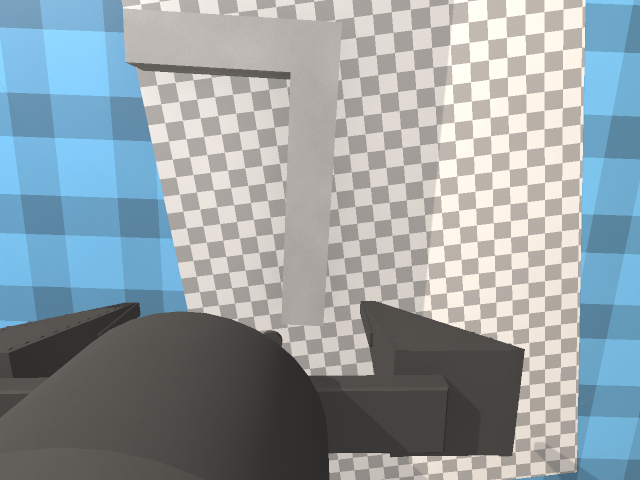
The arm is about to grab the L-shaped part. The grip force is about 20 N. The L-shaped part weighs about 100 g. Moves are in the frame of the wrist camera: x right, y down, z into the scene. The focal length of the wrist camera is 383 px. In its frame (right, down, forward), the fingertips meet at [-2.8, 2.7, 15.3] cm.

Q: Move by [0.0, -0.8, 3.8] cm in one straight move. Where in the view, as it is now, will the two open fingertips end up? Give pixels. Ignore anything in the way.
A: [175, 278] and [351, 277]

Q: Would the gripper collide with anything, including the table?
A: No.
